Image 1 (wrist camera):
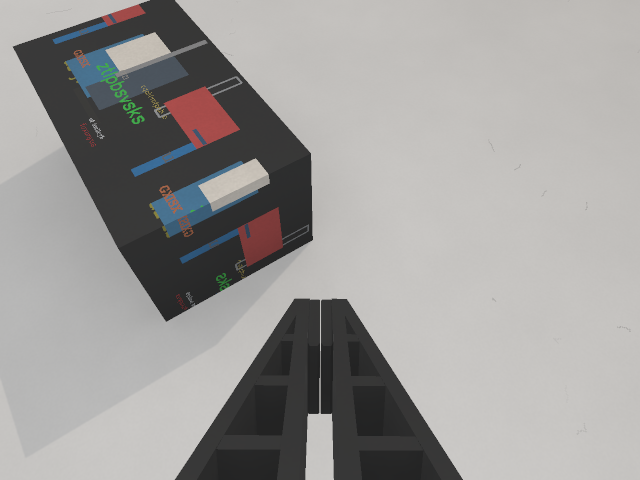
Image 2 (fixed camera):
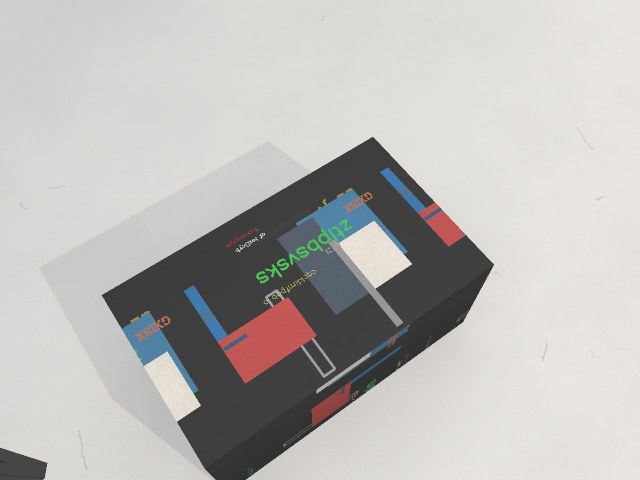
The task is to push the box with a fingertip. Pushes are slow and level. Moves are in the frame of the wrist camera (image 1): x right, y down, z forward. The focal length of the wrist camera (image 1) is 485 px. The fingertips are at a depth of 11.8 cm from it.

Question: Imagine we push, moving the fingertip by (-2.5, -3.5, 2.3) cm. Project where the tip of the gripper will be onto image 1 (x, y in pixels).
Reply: (233, 195)

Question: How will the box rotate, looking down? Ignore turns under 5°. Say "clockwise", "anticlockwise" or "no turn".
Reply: no turn

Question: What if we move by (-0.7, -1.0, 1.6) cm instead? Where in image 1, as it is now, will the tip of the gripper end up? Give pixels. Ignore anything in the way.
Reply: (296, 282)

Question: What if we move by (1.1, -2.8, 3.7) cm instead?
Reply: (355, 222)

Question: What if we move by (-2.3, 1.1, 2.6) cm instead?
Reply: (244, 353)

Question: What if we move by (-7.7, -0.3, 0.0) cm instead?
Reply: (3, 320)

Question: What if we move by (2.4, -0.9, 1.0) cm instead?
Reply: (410, 288)

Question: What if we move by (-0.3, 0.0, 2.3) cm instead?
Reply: (309, 315)
